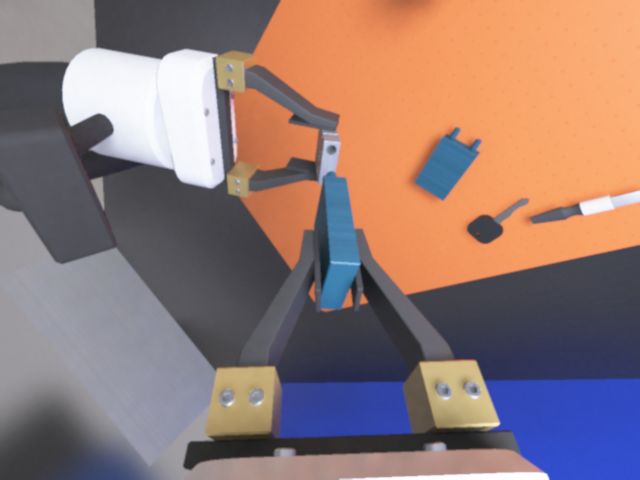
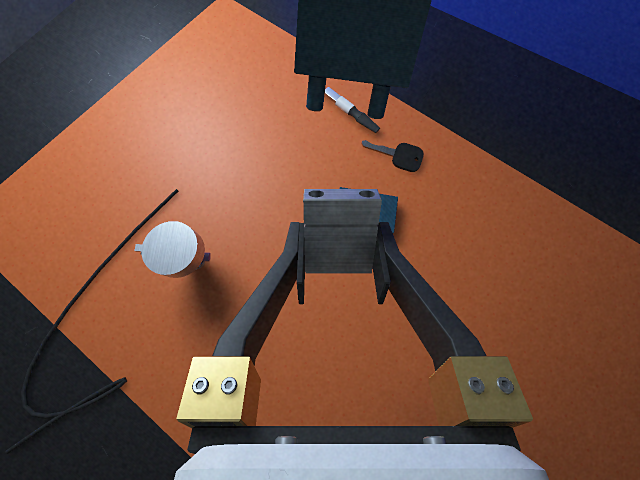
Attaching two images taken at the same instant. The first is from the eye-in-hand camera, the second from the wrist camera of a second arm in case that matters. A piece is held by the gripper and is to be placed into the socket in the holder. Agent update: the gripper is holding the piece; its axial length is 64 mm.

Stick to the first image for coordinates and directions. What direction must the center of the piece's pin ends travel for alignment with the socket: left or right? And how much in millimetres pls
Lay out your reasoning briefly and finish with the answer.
Tip at [327, 190], socket at [328, 165]
Gap along the axis ≈ 31.1 mm
Pushed straight in, it lands at [323, 163]
Its miss has a component of 5.2 px left
Scale that way ≈ 1.58 px/mm
Offset = 5.2 / 1.58 = 3.3 mm
Answer: 3.3 mm right

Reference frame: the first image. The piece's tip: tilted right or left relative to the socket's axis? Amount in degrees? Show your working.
Tip at [327, 190]
50 mm back along its center line: [334, 261]
If it were straight, that would be at [338, 253]
The difference has a component of 5.9 px left
At about 2.32 px/mm, that's 5.9 / 2.32 = 2.5 mm
Its back end leans asin(2.5 / 50) = 3° that way, so its tip points right
Answer: 3° right

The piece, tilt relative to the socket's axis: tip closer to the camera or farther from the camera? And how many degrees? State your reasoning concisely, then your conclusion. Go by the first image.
Tip at [327, 190]
50 mm back along its center line: [334, 261]
If it were straight, that would be at [338, 253]
The difference has a component of 8.3 px farther from the camera
At about 1.62 px/mm, that's 8.3 / 1.62 = 5.1 mm
Its back end leans asin(5.1 / 50) = 6° that way, so its tip points closer to the camera
Answer: 6° closer

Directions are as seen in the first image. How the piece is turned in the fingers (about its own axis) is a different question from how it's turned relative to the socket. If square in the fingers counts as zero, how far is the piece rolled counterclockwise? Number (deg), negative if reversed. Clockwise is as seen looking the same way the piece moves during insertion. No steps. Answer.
-8

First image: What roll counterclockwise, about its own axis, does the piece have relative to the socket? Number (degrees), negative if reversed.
-1

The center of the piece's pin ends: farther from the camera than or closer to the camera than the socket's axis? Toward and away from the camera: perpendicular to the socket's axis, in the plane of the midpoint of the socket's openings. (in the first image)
Closer

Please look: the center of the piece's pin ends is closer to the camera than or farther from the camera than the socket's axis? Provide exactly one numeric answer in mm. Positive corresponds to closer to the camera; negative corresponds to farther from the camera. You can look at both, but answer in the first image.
1.7
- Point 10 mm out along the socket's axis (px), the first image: [330, 172]
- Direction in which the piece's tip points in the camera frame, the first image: [-0.03, -0.74, 0.67]
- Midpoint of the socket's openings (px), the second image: [341, 193]
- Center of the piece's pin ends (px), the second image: [344, 113]
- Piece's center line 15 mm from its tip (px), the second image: [353, 61]
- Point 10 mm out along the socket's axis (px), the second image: [342, 170]
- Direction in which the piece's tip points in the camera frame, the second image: [-0.11, 0.81, 0.57]
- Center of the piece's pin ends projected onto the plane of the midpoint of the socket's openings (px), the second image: [340, 197]
